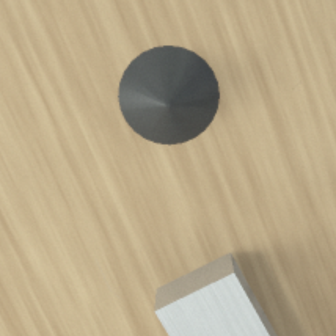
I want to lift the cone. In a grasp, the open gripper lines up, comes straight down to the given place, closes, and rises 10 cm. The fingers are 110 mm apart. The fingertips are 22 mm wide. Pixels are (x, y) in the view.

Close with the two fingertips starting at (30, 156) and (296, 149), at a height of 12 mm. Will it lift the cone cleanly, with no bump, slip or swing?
No
